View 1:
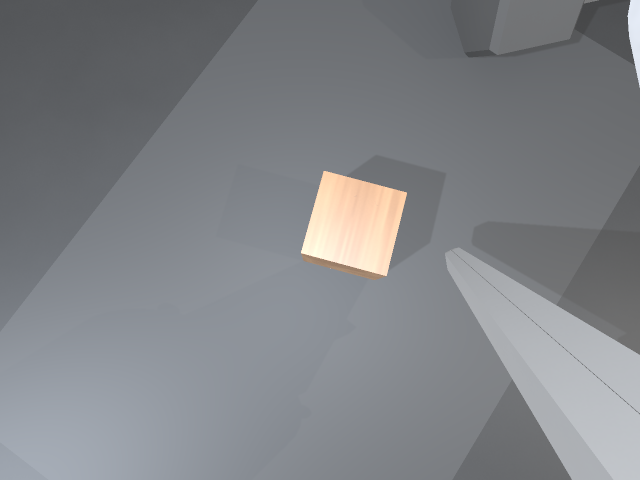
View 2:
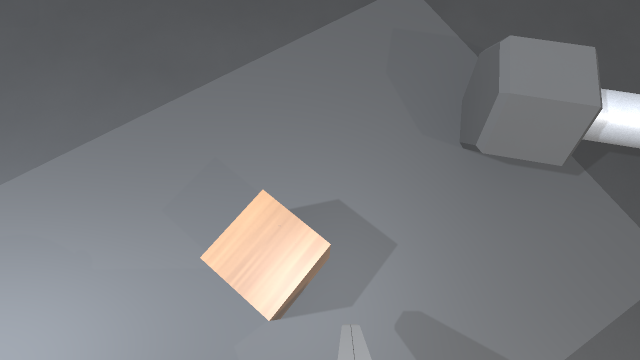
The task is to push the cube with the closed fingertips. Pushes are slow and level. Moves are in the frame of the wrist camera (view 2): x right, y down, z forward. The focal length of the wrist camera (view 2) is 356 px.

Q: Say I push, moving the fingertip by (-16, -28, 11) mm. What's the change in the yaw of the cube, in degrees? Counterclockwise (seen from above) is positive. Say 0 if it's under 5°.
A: 19

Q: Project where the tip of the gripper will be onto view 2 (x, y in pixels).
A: (308, 249)
